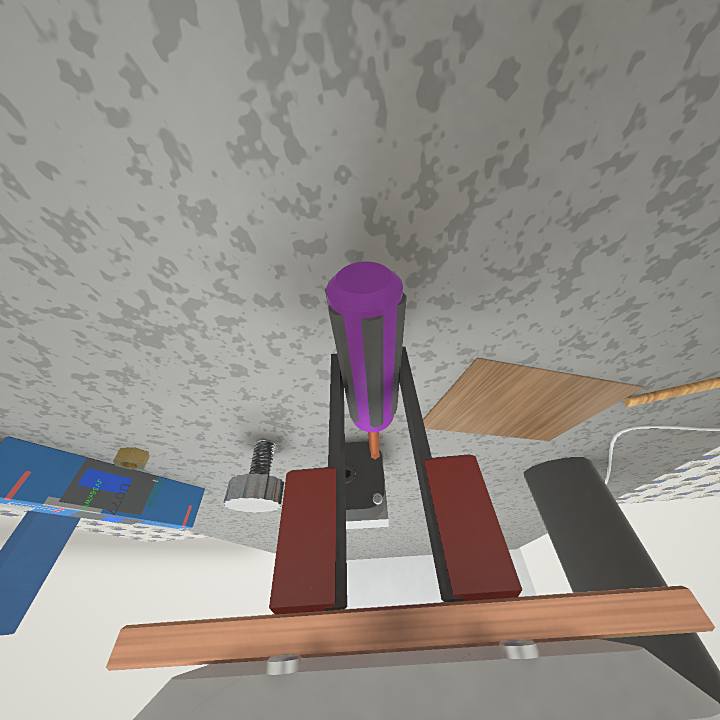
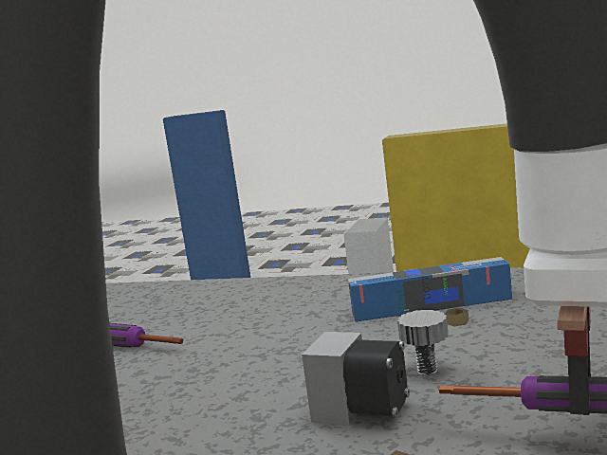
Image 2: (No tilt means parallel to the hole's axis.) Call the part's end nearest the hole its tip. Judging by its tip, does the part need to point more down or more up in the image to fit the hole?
up
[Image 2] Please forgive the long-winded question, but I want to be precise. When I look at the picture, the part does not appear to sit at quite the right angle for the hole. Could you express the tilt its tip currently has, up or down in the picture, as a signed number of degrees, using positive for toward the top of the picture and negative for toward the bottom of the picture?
-2°
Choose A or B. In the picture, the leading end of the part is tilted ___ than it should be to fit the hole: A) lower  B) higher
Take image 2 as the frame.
A
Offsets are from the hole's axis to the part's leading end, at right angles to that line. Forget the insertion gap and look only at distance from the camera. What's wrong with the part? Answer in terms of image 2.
Too close to the camera.
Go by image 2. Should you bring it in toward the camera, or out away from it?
Out away from it
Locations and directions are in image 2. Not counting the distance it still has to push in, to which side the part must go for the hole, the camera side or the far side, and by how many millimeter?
To the far side, 20.1 mm.
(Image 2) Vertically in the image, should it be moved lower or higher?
Higher
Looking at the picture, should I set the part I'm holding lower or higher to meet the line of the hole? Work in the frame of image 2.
higher
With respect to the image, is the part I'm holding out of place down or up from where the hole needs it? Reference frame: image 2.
down
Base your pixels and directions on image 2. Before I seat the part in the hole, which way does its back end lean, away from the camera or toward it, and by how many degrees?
Toward the camera, by 2 degrees.
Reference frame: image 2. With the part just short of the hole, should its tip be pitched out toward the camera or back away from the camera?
Out toward the camera
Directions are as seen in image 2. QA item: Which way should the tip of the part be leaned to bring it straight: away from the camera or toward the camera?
The tip should be leaned 2° toward the camera.
